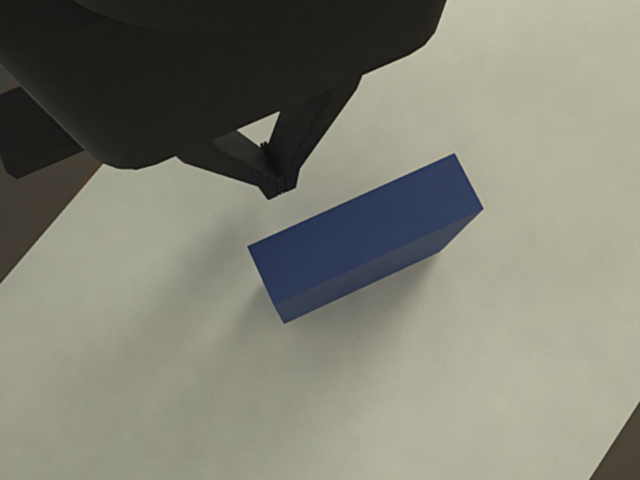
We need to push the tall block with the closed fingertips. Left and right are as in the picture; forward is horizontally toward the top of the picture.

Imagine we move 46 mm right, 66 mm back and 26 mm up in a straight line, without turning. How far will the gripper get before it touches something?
About 24 mm
